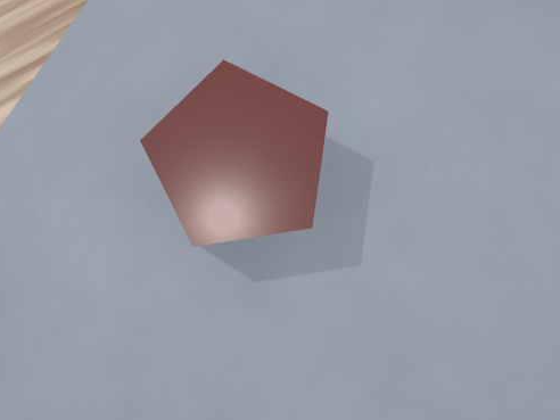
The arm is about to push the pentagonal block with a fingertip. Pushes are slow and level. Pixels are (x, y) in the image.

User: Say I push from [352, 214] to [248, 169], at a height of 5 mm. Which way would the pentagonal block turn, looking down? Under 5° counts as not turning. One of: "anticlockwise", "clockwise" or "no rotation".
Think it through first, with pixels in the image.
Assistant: In the image, it goes mostly left.
The center of mass is at [237, 162]. Projected to the push's height, it's at [236, 166].
The push's line passes through the center of mass.
Pushing left, through the center of mass, slides it with almost no turn.
Answer: no rotation
